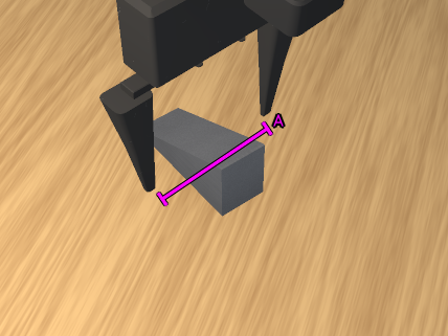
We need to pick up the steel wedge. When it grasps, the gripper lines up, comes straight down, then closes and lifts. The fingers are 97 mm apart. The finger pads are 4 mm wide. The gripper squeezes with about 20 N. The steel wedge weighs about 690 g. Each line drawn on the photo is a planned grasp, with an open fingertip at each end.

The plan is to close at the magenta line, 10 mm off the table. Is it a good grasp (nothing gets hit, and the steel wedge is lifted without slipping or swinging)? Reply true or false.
true
